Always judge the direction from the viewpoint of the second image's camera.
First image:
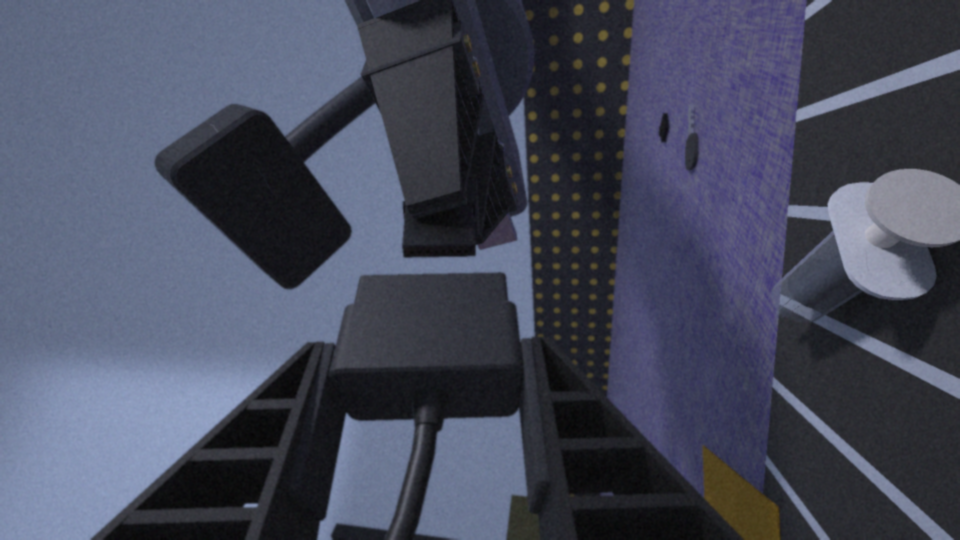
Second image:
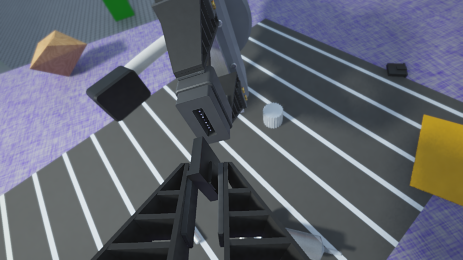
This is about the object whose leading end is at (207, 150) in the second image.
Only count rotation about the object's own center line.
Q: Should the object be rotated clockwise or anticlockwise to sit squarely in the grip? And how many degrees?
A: Clockwise, 20.3°
